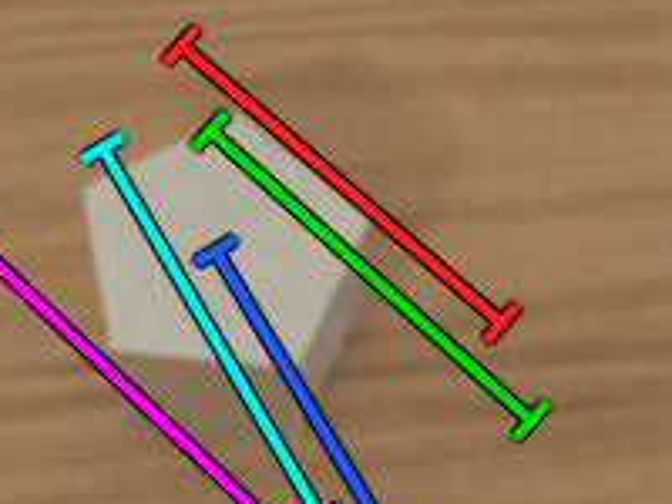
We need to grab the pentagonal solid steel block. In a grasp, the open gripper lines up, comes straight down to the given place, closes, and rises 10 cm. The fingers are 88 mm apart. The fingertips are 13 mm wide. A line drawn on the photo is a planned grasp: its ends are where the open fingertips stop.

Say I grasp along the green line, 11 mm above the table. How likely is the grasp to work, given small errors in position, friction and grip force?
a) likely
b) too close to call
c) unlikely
c
